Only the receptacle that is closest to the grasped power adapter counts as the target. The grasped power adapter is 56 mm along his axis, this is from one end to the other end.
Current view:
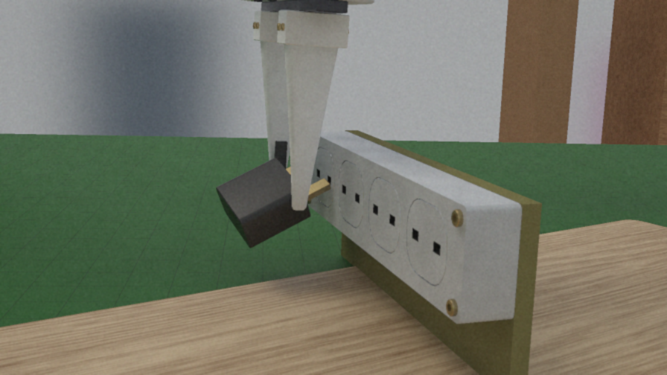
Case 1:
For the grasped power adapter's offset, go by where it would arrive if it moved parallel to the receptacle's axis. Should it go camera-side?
No.
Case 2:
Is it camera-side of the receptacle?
Yes.
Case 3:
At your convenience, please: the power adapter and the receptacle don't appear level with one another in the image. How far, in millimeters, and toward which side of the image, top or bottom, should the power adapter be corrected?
Toward the bottom, 2.1 mm
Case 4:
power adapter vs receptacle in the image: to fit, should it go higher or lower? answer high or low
low
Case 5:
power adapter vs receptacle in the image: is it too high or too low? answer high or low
high
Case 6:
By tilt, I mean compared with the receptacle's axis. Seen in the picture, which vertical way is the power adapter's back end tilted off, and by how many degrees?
Down, 25°
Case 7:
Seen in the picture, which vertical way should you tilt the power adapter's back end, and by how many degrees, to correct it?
Up, 25°
